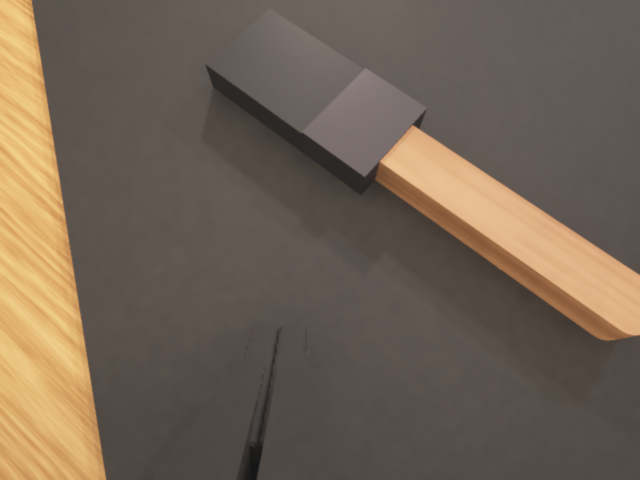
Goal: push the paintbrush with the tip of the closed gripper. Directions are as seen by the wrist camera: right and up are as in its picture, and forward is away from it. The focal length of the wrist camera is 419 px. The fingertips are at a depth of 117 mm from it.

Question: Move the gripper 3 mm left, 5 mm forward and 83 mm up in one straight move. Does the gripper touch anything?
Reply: No.

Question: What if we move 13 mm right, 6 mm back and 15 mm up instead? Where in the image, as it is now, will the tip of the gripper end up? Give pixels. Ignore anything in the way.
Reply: (327, 304)
